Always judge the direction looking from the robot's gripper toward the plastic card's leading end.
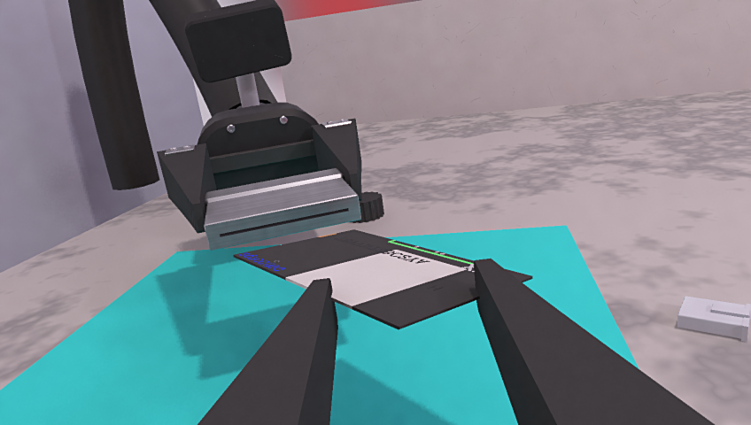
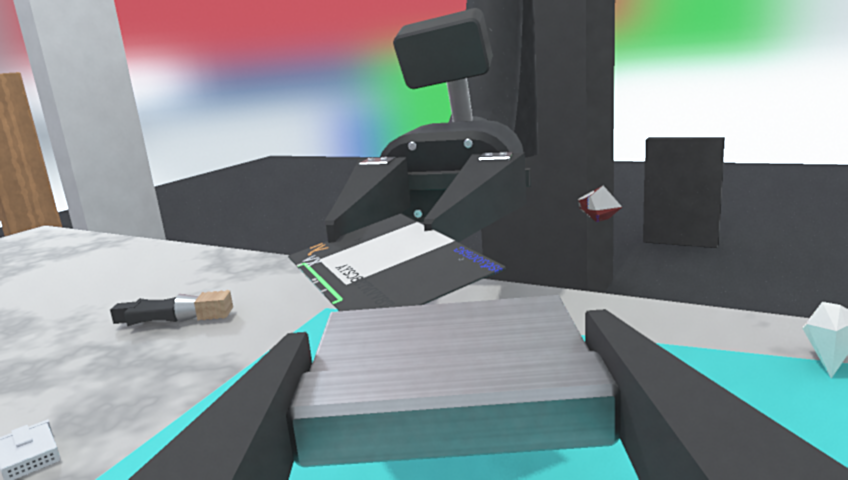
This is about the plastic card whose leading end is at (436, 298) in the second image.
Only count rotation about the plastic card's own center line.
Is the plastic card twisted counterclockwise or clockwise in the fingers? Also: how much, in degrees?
8 degrees clockwise

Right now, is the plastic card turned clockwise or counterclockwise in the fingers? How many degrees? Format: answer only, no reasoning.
8 degrees clockwise
